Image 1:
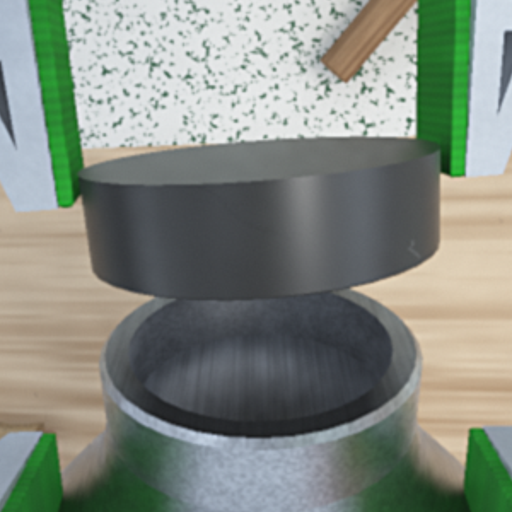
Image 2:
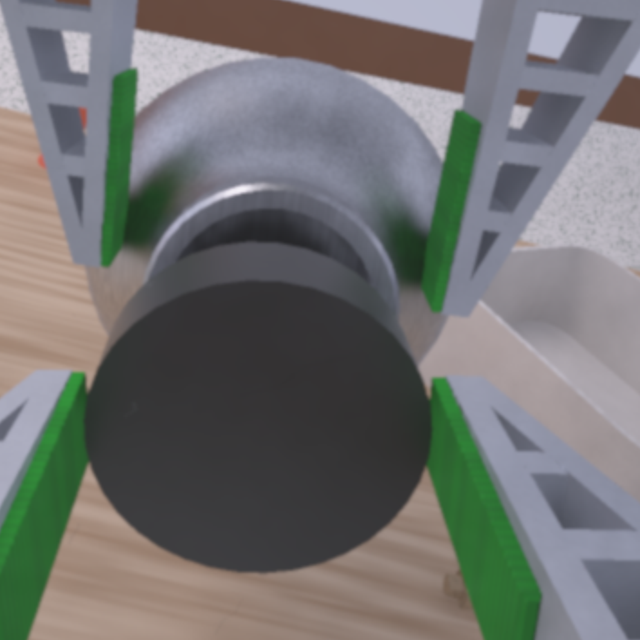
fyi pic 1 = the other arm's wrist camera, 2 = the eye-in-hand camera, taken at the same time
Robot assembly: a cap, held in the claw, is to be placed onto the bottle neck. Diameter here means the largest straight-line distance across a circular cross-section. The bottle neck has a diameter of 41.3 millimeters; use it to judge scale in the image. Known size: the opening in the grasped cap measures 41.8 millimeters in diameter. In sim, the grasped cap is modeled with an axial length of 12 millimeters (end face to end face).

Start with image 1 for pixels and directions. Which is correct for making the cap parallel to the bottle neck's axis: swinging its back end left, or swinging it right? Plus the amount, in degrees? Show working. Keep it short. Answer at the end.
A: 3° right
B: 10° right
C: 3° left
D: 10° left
Leading end at (263, 247)
10 mm back along its center line: (258, 172)
If it were straight, that would be at (263, 174)
The difference has a component of 4.4 px left
At about 7.8 px/mm, that's 4.4 / 7.8 = 0.6 mm
Its back end leans asin(0.6 / 10) = 3° that way, so its leading end points right
=> A
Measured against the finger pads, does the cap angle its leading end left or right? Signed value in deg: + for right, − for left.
+1
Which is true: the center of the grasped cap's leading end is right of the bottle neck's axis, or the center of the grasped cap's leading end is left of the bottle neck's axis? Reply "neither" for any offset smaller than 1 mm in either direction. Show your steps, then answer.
Leading end at (263, 247), bottle neck at (259, 340)
Gap along the axis ≈ 9.7 mm
Pushed straight on, it lands at (264, 311)
Its miss has a component of 5.2 px right
Scale that way ≈ 7.43 px/mm
Offset = 5.2 / 7.43 = 0.7 mm
=> neither
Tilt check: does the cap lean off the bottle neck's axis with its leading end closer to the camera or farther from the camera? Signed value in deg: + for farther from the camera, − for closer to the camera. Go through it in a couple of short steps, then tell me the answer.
Leading end at (263, 247)
10 mm back along its center line: (258, 172)
If it were straight, that would be at (263, 174)
The difference has a component of 3.7 px farther from the camera
At about 2.3 px/mm, that's 3.7 / 2.3 = 1.6 mm
Its back end leans asin(1.6 / 10) = 9° that way, so its leading end points closer to the camera
=> -9
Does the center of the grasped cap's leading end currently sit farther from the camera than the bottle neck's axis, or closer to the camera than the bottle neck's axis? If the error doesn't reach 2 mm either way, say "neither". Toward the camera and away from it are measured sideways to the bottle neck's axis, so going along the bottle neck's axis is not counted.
Farther
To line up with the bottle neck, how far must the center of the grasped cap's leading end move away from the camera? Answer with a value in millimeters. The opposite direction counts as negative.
-7.8
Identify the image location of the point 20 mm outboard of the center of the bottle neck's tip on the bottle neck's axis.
(257, 192)
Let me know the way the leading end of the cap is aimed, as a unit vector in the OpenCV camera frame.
[0.08, 0.96, 0.29]
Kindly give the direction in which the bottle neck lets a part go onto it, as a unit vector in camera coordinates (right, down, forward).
[0.02, 0.90, 0.44]
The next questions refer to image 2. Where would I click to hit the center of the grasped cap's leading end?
(256, 385)
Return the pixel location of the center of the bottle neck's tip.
(268, 313)
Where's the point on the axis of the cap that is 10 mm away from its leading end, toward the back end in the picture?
(257, 428)
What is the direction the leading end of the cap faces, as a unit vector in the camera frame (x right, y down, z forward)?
[0.02, -0.33, 0.94]
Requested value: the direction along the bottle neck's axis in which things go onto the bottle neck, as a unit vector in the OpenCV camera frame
[0.05, -0.17, 0.98]
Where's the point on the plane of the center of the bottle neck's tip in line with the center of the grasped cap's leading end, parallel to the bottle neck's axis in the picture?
(257, 359)
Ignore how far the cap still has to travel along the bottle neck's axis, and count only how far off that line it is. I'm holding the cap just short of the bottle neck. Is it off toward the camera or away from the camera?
It's off away from the camera.
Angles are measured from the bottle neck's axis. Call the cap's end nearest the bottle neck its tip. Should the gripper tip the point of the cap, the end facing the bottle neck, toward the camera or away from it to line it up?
Away from it
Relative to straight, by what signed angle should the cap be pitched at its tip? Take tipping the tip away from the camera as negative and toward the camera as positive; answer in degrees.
-10°
